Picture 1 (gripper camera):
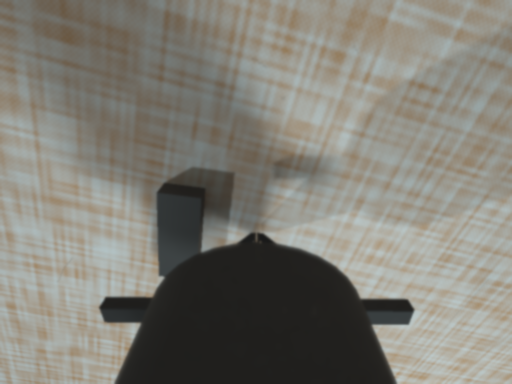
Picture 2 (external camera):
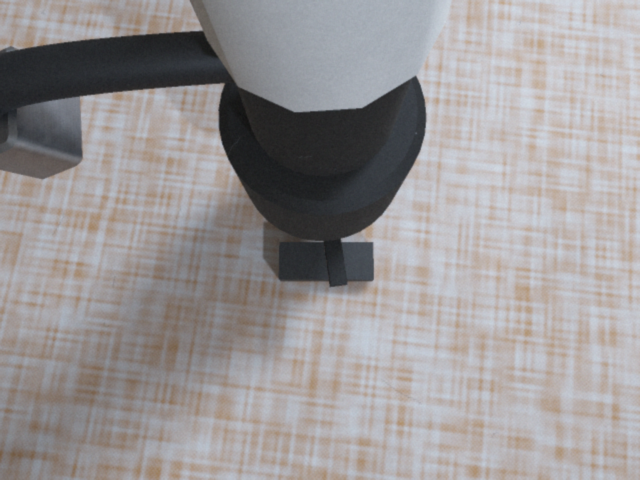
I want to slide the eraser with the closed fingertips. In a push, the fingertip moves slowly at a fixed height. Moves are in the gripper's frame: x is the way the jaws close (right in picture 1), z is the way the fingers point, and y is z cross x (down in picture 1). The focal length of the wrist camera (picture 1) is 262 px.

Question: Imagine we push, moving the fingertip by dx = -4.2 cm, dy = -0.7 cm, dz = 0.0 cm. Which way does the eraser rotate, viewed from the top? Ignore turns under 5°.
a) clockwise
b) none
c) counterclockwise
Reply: c
